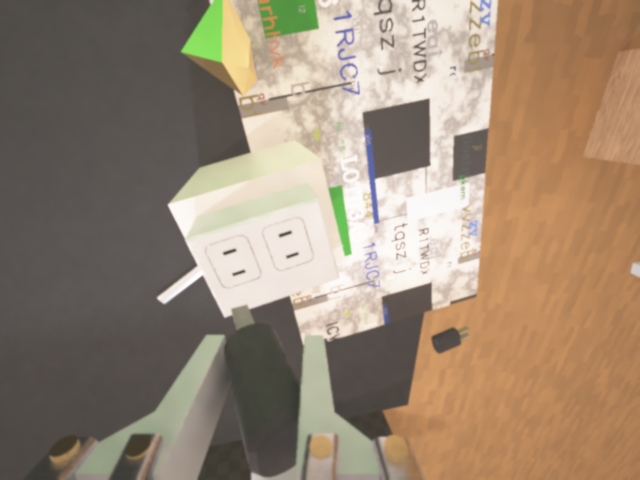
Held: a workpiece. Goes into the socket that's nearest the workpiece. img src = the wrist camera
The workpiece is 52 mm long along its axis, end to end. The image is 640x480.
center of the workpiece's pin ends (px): (240, 319)
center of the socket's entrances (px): (234, 262)
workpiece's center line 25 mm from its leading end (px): (257, 369)
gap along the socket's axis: 37 mm
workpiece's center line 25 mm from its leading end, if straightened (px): (238, 368)
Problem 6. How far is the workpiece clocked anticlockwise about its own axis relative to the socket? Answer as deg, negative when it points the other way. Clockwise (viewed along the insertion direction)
-15
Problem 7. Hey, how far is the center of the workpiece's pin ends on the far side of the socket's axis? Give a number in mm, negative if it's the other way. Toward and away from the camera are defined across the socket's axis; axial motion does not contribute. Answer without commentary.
6
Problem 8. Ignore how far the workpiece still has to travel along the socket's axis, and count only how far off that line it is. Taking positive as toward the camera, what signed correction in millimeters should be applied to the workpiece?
+6 mm
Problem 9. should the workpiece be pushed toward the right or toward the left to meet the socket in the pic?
toward the left
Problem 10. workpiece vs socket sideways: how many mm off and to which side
4 mm, right
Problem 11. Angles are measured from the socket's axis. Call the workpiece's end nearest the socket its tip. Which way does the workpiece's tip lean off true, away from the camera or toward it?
Toward
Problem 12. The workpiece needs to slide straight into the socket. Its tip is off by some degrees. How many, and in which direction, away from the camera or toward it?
4 degrees, toward the camera.
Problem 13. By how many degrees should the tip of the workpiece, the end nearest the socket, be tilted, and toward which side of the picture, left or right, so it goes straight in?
14° to the right
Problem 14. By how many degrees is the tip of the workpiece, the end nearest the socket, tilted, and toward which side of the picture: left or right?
14° to the left
